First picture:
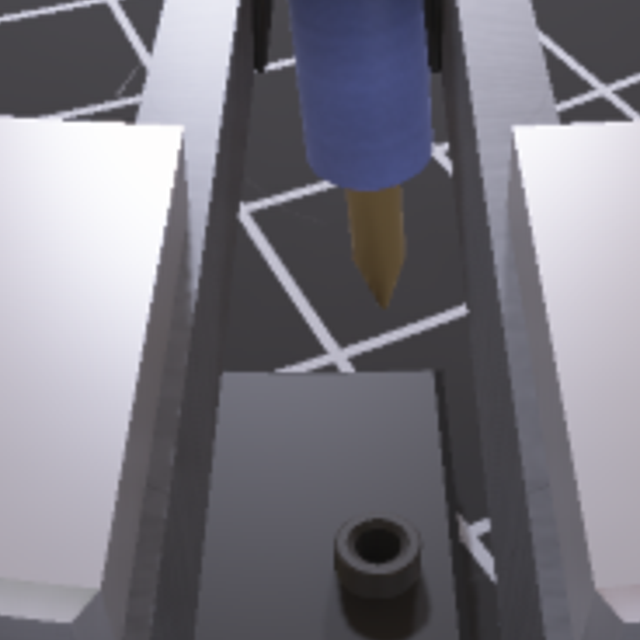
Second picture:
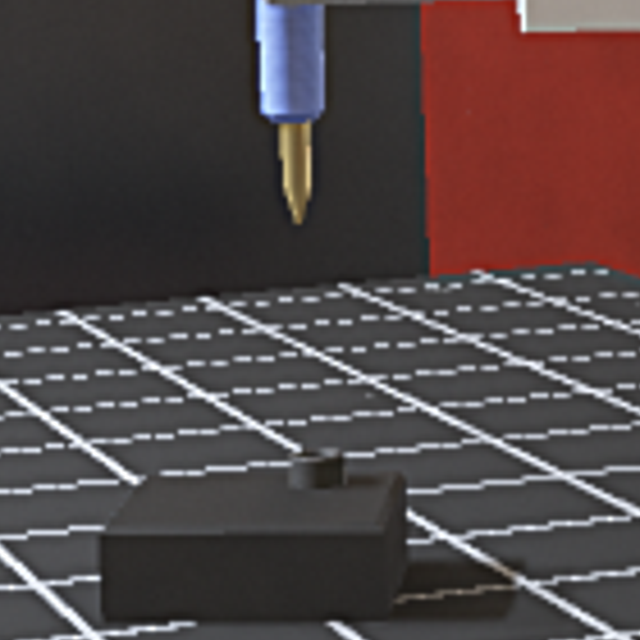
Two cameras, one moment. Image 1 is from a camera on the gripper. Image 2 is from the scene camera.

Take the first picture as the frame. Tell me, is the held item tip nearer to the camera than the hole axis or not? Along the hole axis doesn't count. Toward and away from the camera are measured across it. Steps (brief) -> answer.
The first picture: tip at [384, 306], hole at [378, 542]
The second picture: tip at [299, 224], hole at [317, 453]
Let g be the gap along the axis, d the offset away from the first picture's camera, and s the offset to the right in the first picture
s ≈ -0.1 mm
In the first picture it looks 25.6 mm out along the axis: 0.55 g + 0.84 d = 25.6
In the second picture it looks 43.4 mm out along the axis: 0.98 g + 0.04 d + 0.2 s = 43.4
Solving: g = 44.2 mm, d = 1.5 mm
Final answer: No

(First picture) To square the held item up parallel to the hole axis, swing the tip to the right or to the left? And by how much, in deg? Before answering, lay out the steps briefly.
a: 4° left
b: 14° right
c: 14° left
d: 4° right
Tip at [384, 306]
30 mm back along its center line: [364, 85]
If it were straight, that would be at [388, 83]
The difference has a component of 24.8 px to the left
At about 11.01 px/mm, that's 24.8 / 11.01 = 2.3 mm
Its back end leans asin(2.3 / 30) = 4° that way, so its tip points to the right
Final answer: a
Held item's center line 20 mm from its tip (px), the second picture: [294, 121]
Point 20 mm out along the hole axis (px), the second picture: [313, 350]
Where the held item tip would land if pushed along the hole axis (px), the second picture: [308, 453]
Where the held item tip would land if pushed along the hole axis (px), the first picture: [378, 532]

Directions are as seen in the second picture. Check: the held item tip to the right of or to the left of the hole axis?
Left

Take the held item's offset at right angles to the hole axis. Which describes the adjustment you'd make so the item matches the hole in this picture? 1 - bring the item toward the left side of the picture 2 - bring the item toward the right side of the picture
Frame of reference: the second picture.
2
